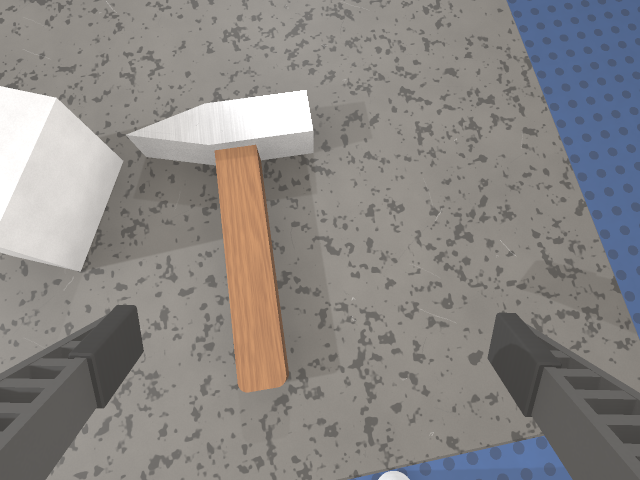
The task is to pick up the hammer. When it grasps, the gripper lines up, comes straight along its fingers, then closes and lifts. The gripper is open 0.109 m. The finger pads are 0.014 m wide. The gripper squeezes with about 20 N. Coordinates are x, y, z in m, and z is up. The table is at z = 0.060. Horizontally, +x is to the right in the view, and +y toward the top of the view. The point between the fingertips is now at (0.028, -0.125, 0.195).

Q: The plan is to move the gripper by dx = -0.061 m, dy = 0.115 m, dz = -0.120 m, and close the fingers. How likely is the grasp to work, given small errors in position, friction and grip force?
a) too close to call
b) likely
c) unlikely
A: b

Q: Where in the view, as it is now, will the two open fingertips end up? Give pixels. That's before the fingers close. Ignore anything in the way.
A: (148, 163) and (307, 166)

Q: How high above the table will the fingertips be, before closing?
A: 0.015 m

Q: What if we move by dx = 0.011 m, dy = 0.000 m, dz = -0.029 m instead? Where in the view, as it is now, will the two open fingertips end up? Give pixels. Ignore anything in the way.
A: (201, 331) and (486, 337)

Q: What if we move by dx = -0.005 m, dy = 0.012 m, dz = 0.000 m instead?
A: (131, 291) and (472, 298)

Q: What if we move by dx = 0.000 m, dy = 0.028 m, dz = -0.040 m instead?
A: (189, 265) and (443, 270)
